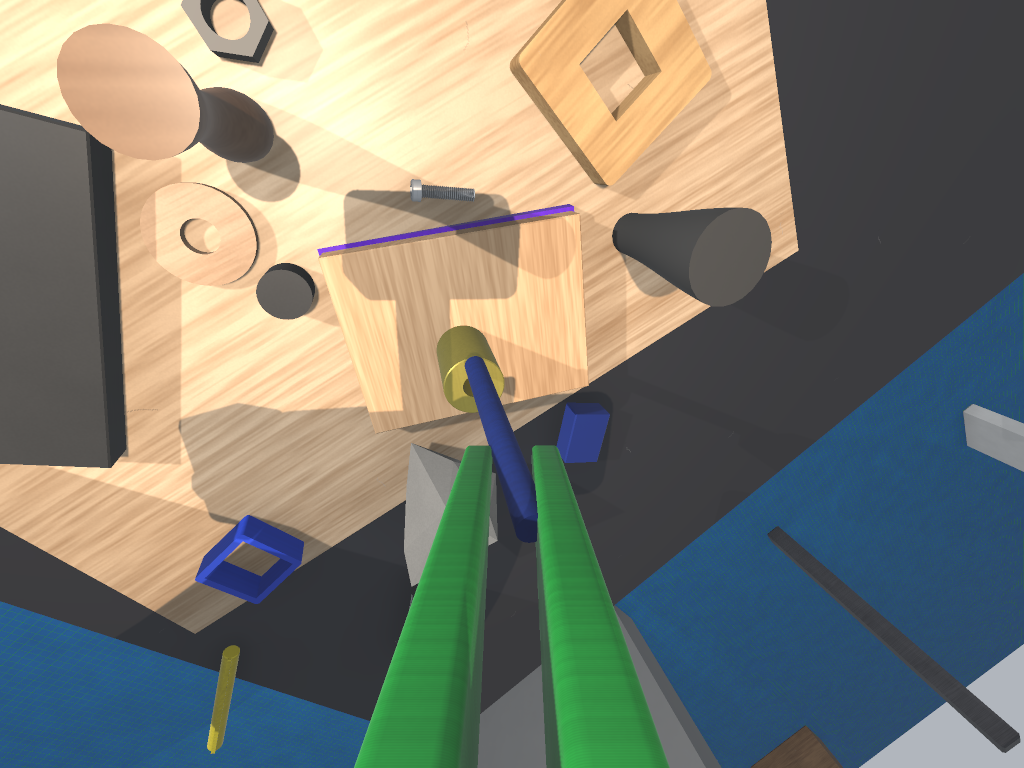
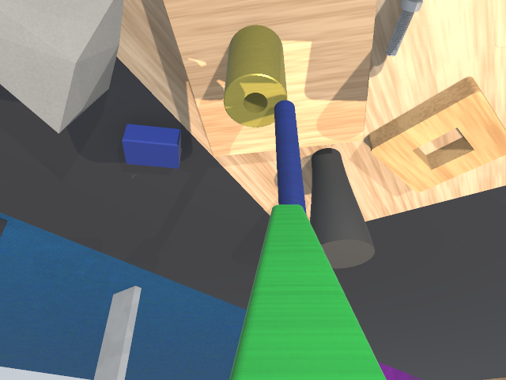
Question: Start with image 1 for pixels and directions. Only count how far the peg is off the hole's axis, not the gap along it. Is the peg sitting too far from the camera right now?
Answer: No

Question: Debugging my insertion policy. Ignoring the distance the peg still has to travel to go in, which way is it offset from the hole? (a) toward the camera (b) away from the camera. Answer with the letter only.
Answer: a

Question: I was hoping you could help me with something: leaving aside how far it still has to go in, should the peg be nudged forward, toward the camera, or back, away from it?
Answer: back
